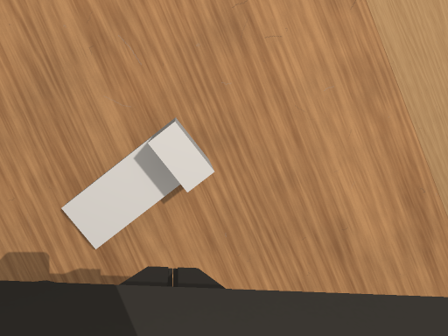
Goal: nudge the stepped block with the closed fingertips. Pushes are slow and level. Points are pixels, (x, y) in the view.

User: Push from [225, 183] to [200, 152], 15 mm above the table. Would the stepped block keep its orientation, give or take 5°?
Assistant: No.
